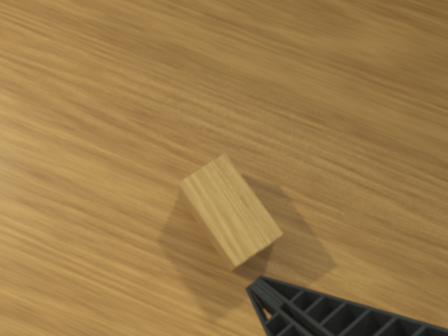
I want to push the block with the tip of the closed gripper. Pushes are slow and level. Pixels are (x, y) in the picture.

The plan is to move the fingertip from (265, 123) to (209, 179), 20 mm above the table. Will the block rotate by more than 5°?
Yes
